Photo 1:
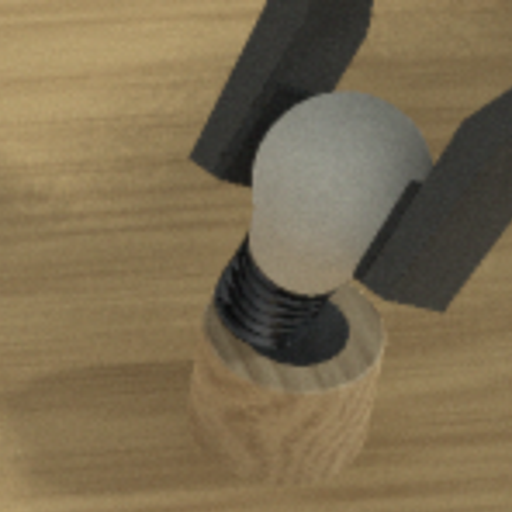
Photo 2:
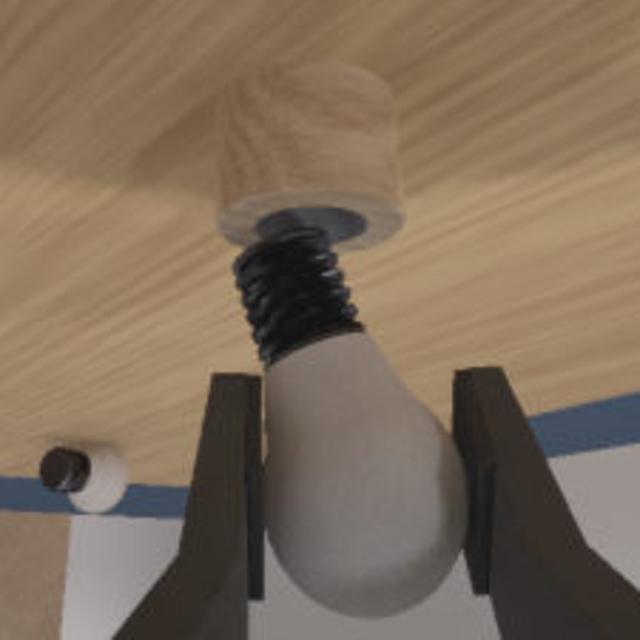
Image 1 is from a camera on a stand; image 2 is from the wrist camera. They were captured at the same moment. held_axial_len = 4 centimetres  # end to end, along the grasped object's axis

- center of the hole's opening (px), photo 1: (294, 326)
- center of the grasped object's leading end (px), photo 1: (260, 308)
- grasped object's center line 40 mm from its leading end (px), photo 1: (377, 132)
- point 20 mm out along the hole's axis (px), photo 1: (315, 215)
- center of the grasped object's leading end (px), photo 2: (279, 250)
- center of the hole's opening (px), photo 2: (311, 227)
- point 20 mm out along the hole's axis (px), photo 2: (319, 396)
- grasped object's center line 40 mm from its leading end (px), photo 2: (403, 608)
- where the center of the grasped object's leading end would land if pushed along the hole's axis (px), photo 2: (279, 235)
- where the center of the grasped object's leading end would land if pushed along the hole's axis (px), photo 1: (258, 319)
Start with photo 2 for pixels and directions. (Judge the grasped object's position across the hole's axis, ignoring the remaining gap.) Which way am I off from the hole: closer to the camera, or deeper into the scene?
Deeper into the scene.
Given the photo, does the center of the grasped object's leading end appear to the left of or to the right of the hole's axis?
left
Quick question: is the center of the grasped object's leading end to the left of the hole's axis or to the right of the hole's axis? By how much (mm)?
left, 4.1 mm
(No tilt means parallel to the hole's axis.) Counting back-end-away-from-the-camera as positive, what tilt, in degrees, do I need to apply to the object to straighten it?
2 degrees
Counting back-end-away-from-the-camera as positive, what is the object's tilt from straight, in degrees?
-2 degrees
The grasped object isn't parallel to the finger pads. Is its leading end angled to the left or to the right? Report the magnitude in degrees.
left, 17°
